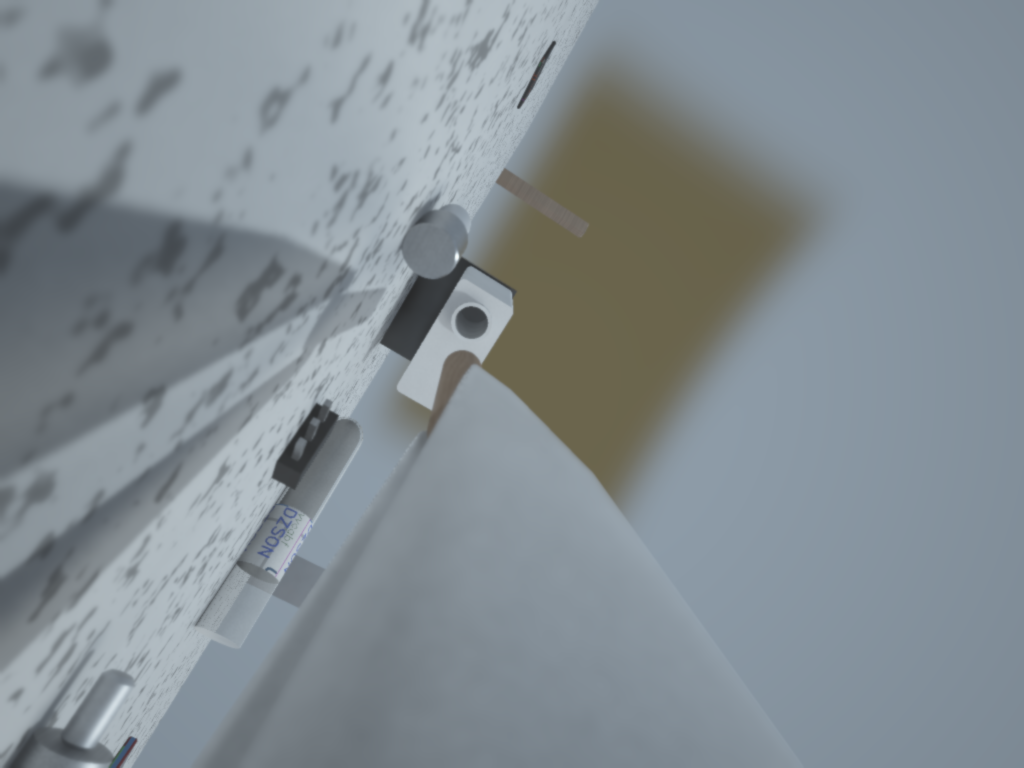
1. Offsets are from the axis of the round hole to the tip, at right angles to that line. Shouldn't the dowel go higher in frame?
Yes

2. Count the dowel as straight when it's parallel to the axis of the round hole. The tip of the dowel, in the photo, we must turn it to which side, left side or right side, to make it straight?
right

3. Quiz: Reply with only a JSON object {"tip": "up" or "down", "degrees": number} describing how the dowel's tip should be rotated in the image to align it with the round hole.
{"tip": "up", "degrees": 7}

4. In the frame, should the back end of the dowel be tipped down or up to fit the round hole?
down

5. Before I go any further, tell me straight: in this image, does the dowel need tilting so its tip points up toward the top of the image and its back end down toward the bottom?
Yes
